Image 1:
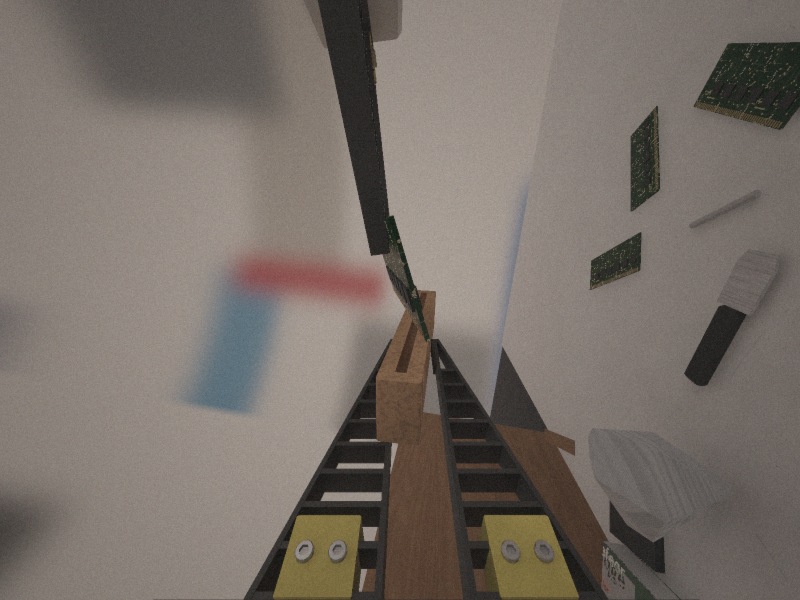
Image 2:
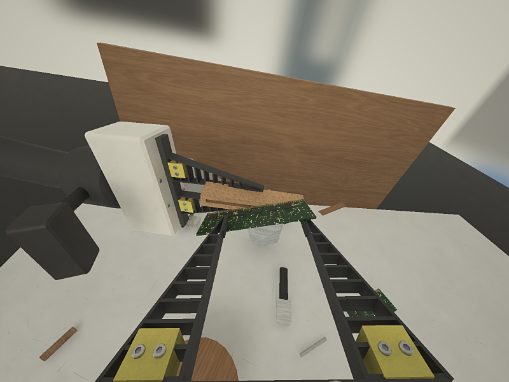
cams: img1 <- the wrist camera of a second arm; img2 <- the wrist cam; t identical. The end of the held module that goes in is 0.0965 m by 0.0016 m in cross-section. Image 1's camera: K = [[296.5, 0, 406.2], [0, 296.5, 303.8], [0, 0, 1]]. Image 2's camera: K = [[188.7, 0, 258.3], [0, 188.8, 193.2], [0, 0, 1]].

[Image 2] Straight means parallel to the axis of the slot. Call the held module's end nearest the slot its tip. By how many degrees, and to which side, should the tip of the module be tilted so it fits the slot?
2° to the right

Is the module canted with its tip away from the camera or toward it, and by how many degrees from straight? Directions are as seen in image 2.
Tip away from the camera, 18°

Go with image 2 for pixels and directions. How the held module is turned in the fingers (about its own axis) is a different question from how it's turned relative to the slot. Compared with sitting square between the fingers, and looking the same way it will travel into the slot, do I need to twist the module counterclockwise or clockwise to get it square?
clockwise

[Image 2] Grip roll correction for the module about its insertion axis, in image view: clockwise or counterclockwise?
clockwise

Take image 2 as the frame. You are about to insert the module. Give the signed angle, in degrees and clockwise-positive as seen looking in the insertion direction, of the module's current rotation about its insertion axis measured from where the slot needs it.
-17°

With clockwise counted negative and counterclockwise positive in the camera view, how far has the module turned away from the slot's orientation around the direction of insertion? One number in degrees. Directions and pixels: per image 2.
+17°

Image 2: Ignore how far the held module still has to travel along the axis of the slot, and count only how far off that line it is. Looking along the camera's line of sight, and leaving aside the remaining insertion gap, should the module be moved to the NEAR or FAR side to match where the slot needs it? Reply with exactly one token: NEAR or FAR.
FAR

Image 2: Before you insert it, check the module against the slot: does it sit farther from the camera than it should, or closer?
Closer

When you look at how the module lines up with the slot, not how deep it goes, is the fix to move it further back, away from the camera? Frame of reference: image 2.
Yes
